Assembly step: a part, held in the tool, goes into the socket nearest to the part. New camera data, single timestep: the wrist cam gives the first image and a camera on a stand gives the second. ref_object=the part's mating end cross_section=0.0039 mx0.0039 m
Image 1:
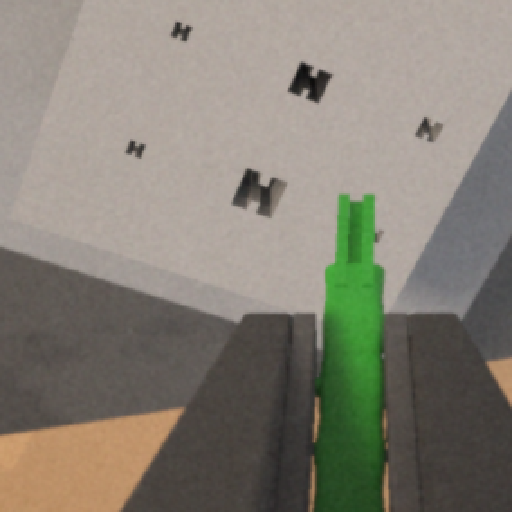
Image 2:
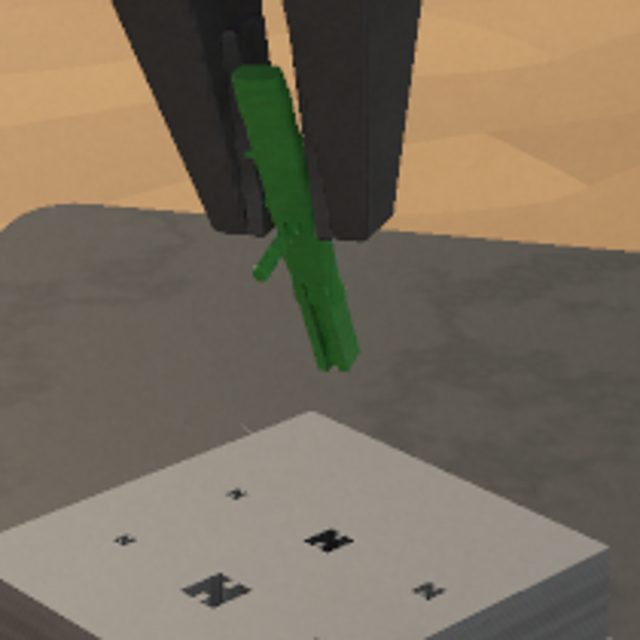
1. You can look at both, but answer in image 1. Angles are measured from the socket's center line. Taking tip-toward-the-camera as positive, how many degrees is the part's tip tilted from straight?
16 degrees
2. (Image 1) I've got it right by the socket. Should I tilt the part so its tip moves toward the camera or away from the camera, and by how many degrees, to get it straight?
Tip away from the camera, 16°
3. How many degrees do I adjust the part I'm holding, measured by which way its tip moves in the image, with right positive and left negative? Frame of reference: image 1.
-7°
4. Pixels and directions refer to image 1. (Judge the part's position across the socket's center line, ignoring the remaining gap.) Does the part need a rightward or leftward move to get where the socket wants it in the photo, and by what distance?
Leftward, 3.6 mm
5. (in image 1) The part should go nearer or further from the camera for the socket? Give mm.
Nearer, 4.8 mm.
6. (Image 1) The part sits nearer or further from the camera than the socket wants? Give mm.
Further, 4.8 mm.
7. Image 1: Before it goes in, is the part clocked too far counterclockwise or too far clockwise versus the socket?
counterclockwise
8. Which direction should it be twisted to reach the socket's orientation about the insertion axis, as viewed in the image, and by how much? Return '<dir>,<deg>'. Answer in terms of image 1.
clockwise,25
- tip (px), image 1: [356, 205]
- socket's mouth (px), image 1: [309, 82]
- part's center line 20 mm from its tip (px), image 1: [352, 359]
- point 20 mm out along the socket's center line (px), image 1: [315, 145]
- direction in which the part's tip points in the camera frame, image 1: [0.02, -0.66, 0.75]
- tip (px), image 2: [339, 361]
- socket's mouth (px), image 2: [329, 540]
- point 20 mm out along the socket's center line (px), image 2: [324, 394]
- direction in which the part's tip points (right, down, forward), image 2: [0.18, 0.76, 0.62]
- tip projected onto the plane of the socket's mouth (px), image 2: [345, 562]
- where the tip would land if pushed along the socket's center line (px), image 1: [340, 112]
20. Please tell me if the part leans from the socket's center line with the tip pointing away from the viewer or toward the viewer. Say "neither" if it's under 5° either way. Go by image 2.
away
